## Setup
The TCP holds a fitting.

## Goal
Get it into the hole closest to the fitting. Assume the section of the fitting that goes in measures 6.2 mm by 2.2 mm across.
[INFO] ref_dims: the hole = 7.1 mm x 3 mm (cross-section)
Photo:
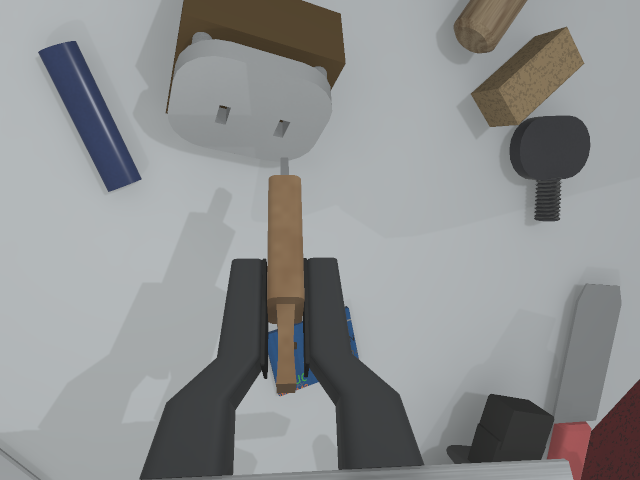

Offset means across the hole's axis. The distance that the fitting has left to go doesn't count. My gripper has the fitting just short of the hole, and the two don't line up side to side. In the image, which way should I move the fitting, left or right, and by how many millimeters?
Left, 0.8 mm
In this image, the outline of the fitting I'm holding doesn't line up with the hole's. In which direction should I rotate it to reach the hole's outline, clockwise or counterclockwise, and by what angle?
Clockwise, 18°.
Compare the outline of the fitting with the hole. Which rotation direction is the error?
Counterclockwise
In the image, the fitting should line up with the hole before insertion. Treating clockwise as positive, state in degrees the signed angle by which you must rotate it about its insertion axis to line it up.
+18°
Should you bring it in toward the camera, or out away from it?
Out away from it
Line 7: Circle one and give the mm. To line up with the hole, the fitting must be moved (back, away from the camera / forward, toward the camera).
Back, away from the camera, 2.5 mm
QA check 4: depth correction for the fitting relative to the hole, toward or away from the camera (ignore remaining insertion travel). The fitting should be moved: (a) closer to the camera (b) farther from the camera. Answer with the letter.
b
